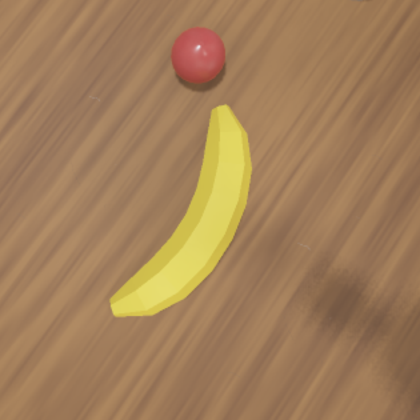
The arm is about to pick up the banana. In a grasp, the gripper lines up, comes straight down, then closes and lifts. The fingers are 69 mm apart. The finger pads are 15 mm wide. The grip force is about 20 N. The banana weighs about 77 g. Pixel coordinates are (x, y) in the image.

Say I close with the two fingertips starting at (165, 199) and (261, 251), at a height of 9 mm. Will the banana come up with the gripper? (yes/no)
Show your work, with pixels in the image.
Way in: clear.
The fingers overlap it by 19 mm from their tips.
Width at the pads: 32 mm
Once gripped, the pads press on it head-on.
Weight: about 77 g
Center of mass: (199, 221), 7 mm horizontally from the middle of where it's gripped
The pads can hold that.
Answer: yes
